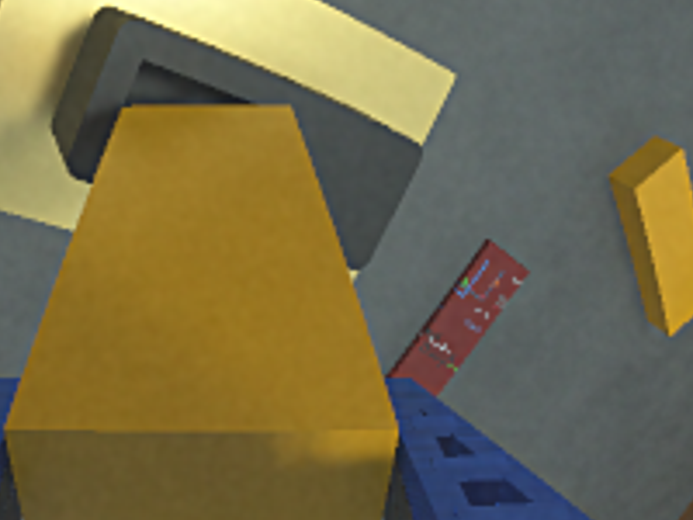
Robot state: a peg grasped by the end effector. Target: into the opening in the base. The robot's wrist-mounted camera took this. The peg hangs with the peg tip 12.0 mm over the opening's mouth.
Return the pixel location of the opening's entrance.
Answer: (200, 134)

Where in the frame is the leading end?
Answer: (207, 148)

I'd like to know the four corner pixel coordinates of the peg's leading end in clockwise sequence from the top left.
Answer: (122, 106), (291, 106), (287, 189), (126, 189)

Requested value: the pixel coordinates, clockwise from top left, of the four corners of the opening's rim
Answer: (142, 59), (292, 119), (253, 203), (103, 152)

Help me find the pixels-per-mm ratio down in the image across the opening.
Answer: 4.1

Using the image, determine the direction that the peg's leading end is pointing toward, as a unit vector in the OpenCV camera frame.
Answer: [0.00, -0.53, 0.85]

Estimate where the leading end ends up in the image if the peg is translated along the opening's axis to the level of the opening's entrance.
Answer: (192, 134)

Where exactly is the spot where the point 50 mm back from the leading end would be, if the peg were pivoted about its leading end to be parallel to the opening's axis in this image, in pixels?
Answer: (294, 233)

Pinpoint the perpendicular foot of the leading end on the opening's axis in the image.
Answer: (216, 148)

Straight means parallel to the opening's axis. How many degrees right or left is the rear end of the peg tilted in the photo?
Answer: 17° left.

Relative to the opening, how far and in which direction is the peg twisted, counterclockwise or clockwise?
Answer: It's twisted 25° counterclockwise.

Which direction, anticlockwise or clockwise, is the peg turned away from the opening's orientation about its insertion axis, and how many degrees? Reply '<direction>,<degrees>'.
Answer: anticlockwise,25

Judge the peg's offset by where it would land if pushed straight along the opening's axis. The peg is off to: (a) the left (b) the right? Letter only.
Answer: a

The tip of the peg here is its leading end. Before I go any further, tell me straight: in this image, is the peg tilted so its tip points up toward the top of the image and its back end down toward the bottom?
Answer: Yes
